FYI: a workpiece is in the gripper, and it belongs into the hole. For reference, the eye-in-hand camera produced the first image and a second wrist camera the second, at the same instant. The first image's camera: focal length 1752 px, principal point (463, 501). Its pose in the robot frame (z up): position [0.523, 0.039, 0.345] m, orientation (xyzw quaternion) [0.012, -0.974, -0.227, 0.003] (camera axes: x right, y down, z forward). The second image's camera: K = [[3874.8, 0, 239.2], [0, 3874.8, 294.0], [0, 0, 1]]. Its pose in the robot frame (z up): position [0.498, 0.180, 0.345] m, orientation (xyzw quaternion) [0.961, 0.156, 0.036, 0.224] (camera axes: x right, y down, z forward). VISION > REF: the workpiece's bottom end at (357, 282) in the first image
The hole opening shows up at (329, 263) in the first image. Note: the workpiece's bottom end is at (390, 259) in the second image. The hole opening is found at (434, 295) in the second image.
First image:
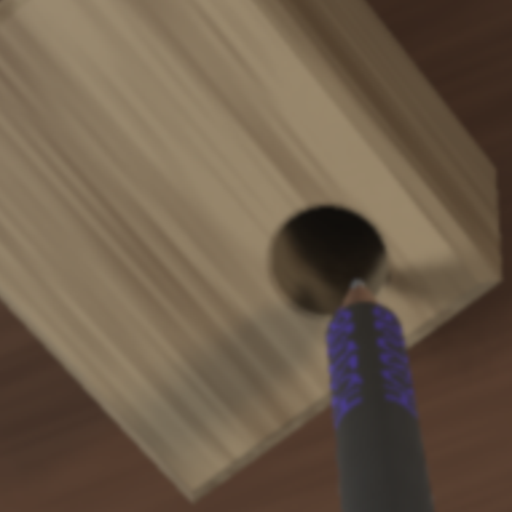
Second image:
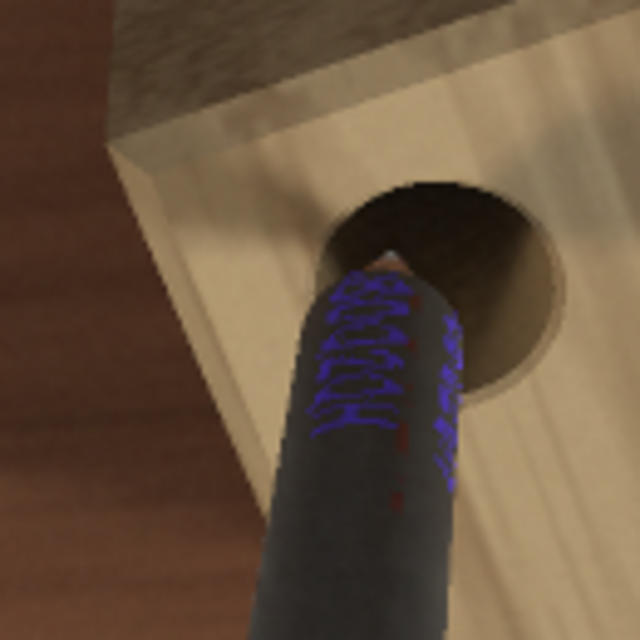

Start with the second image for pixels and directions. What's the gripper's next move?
Swing the workpiece's back end 3° to the right and 7° further from the camera, pivoting on its leading end. Shift the workpiece 0.002 m to the right and 0.003 m further from the camera. Then slide it straight in.
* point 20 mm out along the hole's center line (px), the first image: (315, 328)
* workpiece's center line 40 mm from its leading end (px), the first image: (382, 471)
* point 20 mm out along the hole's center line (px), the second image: (454, 483)
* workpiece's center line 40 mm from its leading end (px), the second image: (355, 568)
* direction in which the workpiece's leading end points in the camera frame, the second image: [0.07, -0.33, 0.94]
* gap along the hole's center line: 0.001 m
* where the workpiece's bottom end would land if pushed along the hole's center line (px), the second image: (390, 249)
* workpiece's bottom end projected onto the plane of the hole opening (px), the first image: (358, 279)
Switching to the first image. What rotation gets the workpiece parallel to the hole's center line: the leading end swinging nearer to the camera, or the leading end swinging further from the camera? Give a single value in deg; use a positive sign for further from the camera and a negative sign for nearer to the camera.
4
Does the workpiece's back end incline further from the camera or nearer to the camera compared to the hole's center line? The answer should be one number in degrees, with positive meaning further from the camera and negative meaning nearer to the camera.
4
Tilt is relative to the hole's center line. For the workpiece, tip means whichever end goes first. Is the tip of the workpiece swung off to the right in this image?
No.
